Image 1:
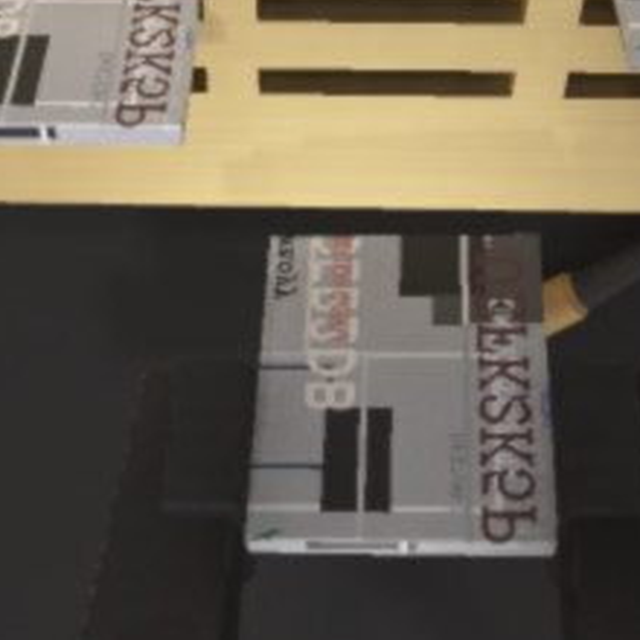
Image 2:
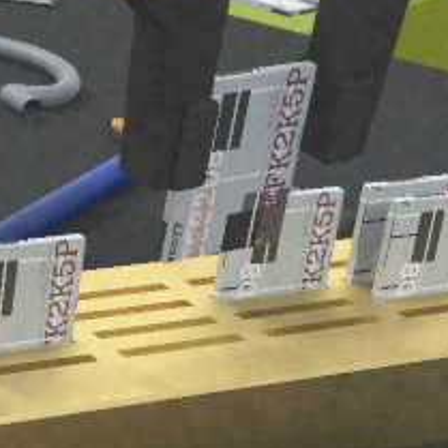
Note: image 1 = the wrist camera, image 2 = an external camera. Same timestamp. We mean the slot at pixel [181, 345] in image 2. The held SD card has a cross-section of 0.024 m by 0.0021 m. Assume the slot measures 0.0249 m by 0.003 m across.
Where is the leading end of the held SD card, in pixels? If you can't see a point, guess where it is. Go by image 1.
[403, 242]
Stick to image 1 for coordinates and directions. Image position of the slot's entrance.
[385, 82]
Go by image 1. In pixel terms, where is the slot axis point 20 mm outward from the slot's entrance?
[389, 220]
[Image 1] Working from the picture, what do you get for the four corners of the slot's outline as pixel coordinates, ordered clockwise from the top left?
[257, 67], [516, 71], [512, 97], [258, 94]
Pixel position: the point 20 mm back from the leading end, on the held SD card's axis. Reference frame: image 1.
[401, 422]
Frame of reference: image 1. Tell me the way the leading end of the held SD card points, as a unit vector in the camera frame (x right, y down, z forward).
[0.06, -0.86, 0.51]
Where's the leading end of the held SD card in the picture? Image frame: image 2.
[217, 250]
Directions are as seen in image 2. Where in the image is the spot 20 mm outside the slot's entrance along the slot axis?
[198, 237]
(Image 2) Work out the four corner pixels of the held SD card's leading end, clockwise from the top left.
[155, 259], [270, 237], [278, 242], [162, 264]
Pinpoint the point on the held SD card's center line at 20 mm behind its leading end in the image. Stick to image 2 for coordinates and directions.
[239, 140]
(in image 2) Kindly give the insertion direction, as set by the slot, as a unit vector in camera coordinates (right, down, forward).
[-0.05, 0.89, 0.45]
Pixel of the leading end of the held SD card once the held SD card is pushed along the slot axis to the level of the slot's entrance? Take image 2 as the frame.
[200, 352]
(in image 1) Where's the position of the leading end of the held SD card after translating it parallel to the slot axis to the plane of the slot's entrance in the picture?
[398, 113]
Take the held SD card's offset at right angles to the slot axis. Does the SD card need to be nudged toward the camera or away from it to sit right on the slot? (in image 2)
Away from it
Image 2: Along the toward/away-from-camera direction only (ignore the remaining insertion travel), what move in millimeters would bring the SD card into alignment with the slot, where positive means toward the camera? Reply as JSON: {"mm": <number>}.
{"mm": -1.9}
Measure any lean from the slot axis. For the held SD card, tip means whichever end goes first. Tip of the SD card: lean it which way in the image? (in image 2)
Right
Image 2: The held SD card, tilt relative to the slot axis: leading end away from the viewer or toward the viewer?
Away
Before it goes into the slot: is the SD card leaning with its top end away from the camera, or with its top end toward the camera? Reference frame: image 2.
toward
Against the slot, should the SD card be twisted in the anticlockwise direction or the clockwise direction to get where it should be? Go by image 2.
clockwise
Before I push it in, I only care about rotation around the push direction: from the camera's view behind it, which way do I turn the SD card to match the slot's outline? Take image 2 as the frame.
Clockwise
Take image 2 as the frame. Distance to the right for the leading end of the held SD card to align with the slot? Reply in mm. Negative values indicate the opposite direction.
-3.3
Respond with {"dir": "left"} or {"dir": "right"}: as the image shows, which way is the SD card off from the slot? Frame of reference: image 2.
{"dir": "right"}
